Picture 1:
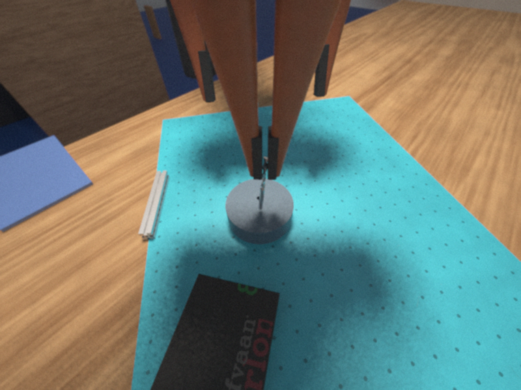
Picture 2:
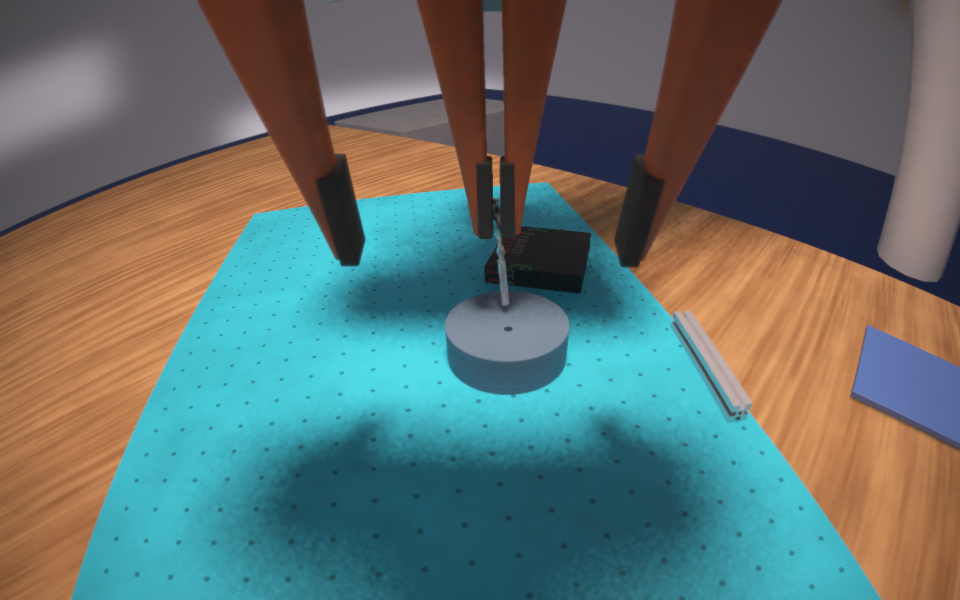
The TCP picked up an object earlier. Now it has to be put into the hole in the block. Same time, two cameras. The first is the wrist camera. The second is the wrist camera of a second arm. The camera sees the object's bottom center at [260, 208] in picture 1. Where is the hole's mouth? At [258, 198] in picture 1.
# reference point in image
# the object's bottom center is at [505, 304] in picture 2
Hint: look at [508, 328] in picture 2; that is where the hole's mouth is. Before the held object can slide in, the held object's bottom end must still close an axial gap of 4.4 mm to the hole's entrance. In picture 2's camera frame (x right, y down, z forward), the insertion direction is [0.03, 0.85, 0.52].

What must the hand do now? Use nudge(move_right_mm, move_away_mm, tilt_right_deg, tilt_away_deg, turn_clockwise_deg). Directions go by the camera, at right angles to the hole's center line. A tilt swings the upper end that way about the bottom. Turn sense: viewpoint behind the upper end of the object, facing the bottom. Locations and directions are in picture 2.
nudge(1.3, -14.2, 4, 0, 0)
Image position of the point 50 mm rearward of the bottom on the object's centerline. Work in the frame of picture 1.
[265, 161]
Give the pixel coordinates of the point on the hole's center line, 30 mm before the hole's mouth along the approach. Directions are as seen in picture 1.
[258, 173]
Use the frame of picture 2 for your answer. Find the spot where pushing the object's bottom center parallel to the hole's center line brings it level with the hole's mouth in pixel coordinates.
[505, 312]
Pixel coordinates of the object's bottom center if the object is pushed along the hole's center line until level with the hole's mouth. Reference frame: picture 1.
[260, 211]
